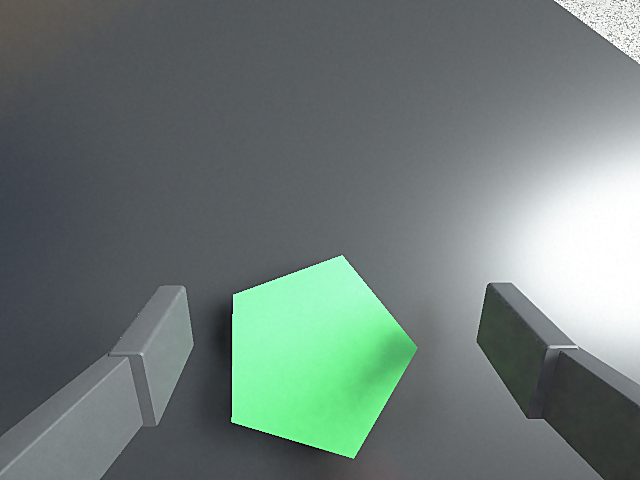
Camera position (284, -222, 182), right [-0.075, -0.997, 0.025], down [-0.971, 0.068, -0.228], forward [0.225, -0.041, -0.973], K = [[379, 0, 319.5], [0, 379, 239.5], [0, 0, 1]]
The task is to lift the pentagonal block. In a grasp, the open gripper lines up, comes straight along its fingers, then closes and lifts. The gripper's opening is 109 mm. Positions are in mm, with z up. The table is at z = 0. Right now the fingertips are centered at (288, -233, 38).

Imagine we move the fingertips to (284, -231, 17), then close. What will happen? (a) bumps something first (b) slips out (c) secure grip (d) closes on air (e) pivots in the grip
c

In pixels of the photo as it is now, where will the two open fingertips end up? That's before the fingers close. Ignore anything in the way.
(200, 330) and (456, 327)

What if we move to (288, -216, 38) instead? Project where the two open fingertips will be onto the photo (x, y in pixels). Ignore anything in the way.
(143, 320) and (436, 316)

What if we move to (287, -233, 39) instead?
(189, 319) and (482, 316)
